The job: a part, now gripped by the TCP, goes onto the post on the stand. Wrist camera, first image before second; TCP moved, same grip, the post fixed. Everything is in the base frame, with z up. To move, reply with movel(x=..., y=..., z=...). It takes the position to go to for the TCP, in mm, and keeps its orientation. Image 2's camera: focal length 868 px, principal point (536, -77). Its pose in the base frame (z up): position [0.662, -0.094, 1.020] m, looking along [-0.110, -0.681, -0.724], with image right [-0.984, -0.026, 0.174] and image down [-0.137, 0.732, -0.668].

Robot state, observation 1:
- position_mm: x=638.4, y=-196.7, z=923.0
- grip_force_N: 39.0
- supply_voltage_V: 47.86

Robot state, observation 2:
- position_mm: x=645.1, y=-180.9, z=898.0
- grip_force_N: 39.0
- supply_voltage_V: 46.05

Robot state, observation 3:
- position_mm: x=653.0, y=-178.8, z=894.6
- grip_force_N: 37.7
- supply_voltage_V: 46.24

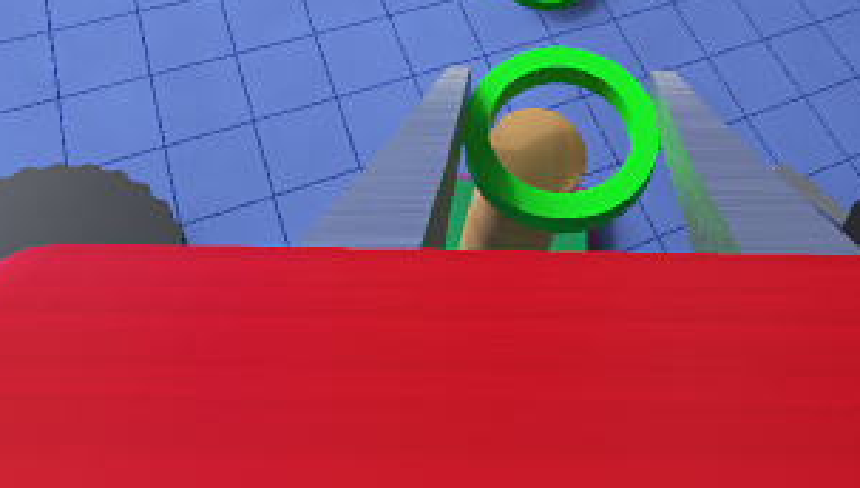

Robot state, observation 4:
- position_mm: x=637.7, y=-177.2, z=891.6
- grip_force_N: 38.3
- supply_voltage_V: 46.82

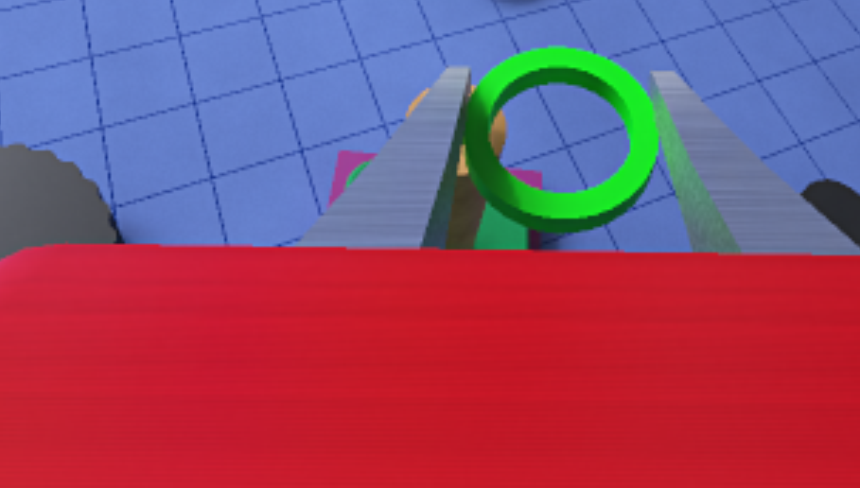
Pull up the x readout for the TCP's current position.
637.7
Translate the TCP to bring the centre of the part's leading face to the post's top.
movel(x=655.0, y=-182.4, z=883.9)
